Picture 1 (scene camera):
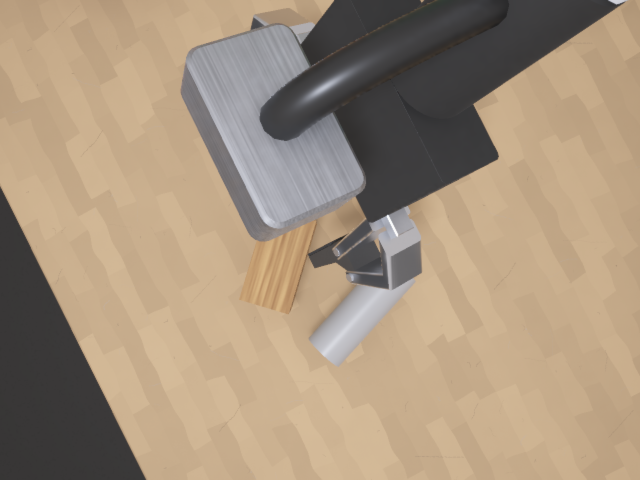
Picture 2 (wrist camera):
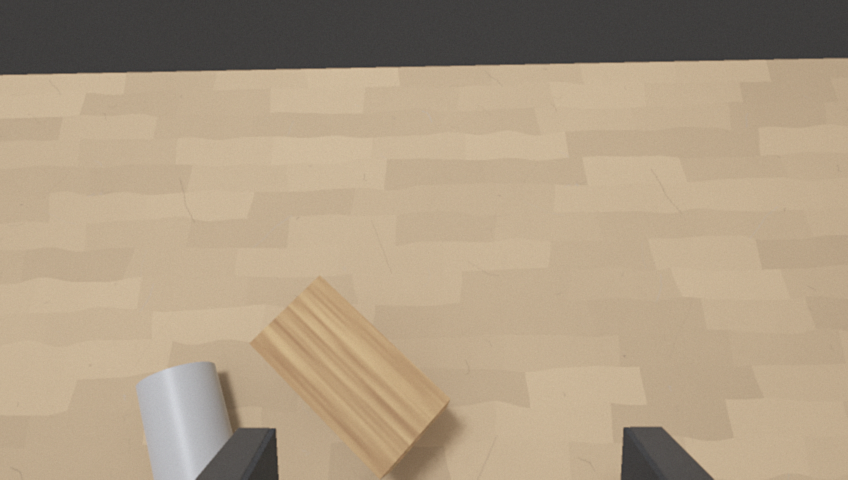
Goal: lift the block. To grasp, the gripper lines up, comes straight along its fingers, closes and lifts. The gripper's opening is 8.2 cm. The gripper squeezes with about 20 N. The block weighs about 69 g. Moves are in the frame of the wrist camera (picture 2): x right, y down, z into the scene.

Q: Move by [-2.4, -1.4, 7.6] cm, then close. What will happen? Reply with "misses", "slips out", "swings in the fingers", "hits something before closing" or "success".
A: hits something before closing

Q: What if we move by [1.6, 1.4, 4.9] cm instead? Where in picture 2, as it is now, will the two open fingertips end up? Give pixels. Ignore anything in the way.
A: [367, 446] and [616, 445]

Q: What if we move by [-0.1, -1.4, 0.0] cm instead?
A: [273, 406] and [615, 405]

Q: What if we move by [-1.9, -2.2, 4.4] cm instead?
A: [256, 340] and [512, 339]

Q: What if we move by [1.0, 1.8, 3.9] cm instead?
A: [342, 472] and [607, 471]

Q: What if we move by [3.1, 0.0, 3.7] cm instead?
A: [412, 416] and [679, 415]

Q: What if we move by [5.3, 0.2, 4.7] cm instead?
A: [478, 412] and [731, 412]
